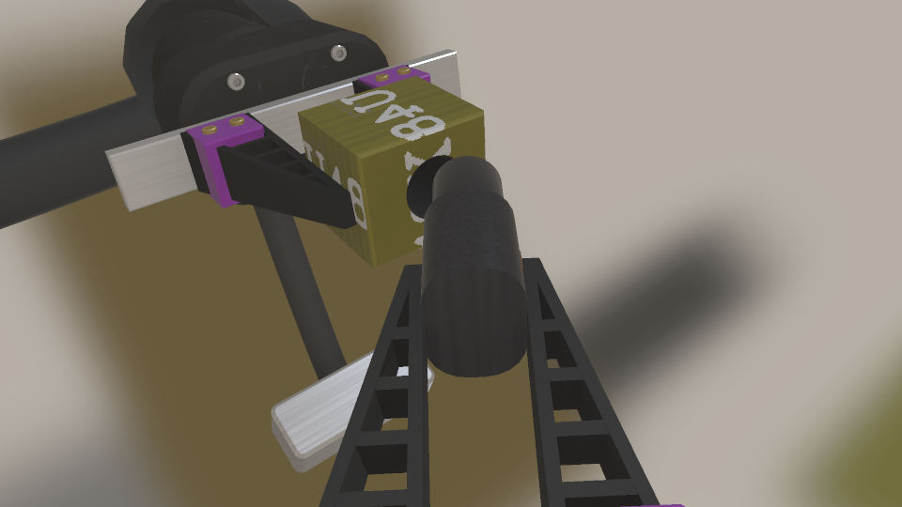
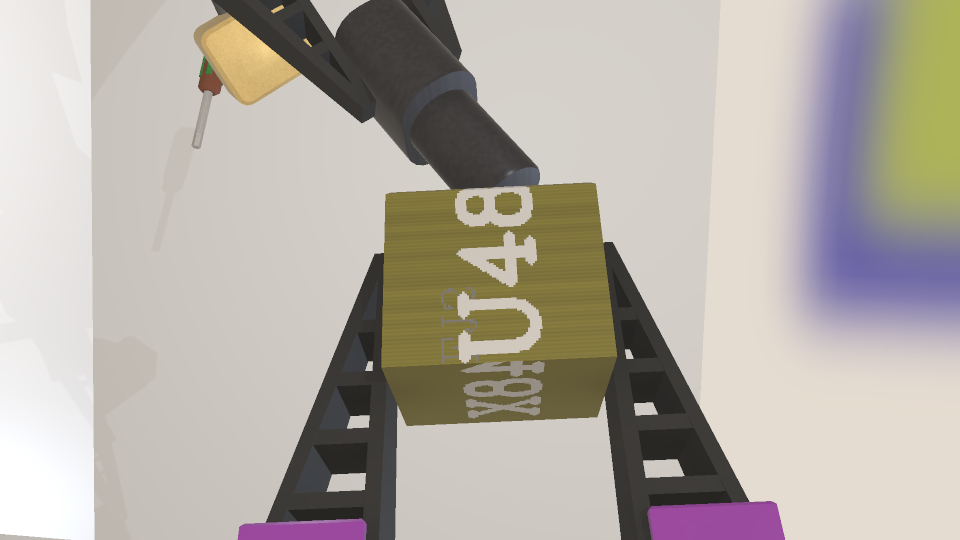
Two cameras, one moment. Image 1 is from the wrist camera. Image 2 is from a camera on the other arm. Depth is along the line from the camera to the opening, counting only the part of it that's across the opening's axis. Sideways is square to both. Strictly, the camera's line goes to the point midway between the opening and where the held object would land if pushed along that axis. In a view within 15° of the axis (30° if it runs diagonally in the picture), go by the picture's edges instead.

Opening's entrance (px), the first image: [435, 187]
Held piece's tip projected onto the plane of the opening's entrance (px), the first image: [441, 168]
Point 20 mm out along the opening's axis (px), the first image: [485, 222]
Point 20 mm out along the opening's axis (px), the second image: [496, 143]
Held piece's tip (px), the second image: [509, 196]
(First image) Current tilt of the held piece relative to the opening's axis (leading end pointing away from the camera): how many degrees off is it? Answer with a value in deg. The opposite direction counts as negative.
25
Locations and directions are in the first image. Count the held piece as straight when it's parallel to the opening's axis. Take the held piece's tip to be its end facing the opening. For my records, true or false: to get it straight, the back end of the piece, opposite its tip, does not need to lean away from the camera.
False
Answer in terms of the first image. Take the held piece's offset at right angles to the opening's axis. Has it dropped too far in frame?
No
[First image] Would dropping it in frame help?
Yes
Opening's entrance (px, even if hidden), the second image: [501, 232]
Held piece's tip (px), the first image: [467, 185]
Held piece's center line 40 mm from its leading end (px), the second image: [397, 70]
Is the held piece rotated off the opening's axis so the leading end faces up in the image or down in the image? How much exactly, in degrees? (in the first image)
Up, 24°
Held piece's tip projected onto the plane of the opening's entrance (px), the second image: [512, 243]
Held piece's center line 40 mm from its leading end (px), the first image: [473, 293]
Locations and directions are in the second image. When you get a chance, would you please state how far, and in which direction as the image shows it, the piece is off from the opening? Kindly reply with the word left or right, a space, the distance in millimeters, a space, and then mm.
right 1.9 mm
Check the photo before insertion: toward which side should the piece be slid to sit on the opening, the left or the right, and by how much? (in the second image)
The left, 1.9 mm
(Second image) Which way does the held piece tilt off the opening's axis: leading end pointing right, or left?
Right
